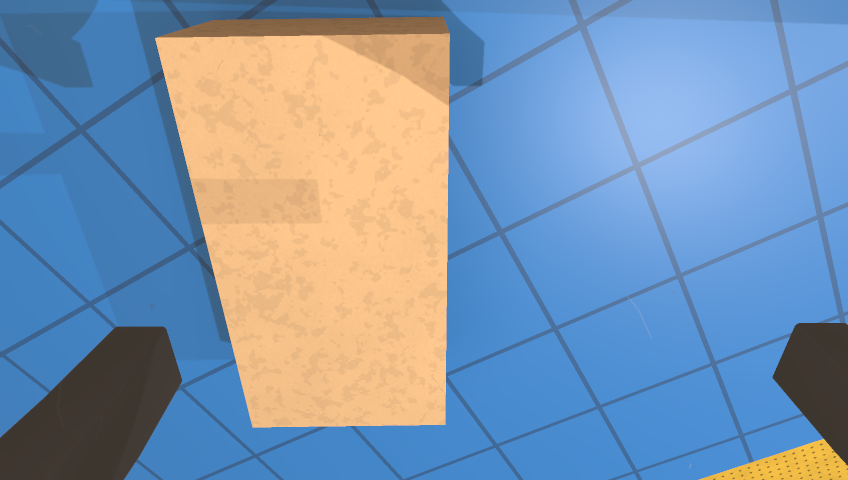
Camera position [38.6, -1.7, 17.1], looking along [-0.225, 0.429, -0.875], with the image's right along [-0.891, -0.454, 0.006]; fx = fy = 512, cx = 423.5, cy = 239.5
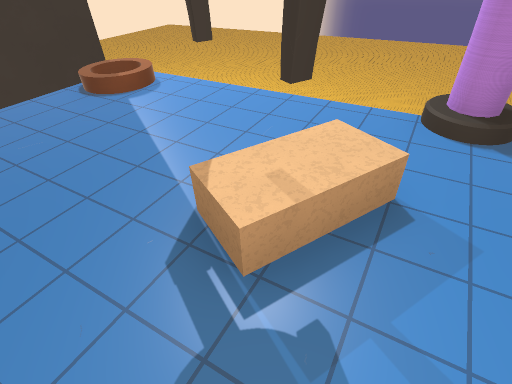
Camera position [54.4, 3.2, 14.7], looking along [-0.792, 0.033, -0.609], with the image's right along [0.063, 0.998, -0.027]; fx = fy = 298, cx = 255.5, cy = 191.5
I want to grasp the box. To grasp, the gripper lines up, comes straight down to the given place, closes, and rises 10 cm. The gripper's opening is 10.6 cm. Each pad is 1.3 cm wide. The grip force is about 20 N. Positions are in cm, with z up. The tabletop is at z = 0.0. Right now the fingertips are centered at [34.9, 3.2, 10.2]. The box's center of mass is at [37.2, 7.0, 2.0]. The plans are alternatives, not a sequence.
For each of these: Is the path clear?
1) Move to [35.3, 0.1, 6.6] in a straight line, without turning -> Yes
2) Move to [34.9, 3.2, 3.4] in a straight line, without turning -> No
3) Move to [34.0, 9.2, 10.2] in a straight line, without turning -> Yes
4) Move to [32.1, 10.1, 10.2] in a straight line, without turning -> Yes
